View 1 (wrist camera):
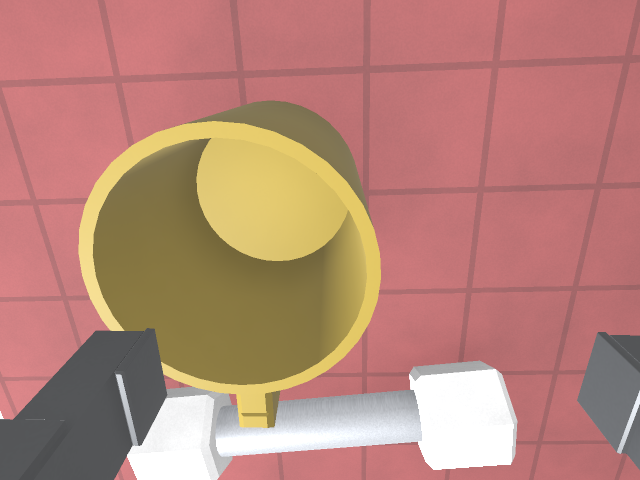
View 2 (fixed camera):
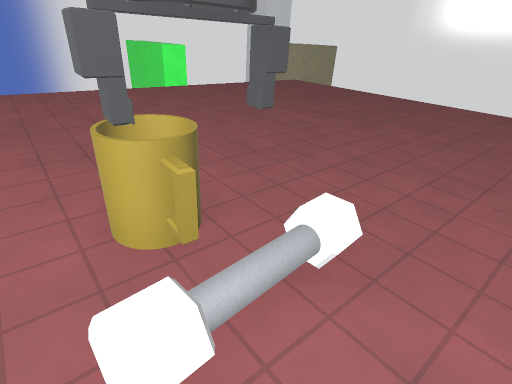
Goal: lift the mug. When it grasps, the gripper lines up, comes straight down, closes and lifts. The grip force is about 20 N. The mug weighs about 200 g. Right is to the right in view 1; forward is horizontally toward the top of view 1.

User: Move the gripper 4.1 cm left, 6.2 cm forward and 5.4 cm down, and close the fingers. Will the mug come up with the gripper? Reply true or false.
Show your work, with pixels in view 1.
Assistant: Open fingertips: [69, 88] and [397, 85]
Their height above the table: 4.3 cm
Way in: clear.
The fingers overlap it by 4.4 cm from their tips.
They meet a corner or a slope.
That's too steep for friction to hold.
Answer: false

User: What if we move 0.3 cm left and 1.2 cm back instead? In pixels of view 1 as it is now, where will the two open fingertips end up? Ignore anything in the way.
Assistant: [158, 399] and [563, 404]

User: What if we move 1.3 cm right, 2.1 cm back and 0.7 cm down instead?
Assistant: [229, 407] and [602, 412]

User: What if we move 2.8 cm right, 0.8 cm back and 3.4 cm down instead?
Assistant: [289, 316] and [604, 318]

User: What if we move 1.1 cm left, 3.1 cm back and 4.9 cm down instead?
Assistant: [193, 342] and [459, 345]

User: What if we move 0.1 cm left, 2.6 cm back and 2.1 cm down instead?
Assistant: [196, 385] and [522, 389]
